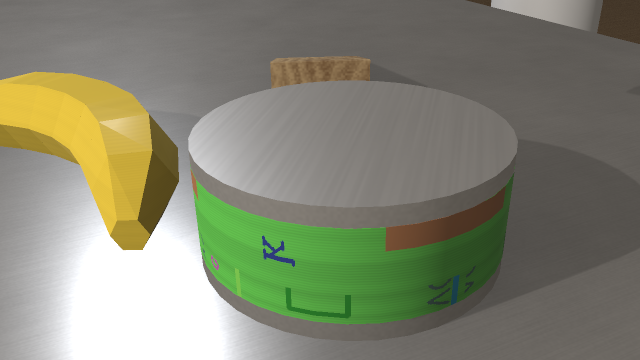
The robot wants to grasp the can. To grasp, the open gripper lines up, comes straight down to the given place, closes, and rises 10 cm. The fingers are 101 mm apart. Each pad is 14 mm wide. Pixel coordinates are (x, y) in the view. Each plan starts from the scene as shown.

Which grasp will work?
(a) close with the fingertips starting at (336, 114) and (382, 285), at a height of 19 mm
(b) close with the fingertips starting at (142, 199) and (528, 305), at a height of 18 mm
(a)
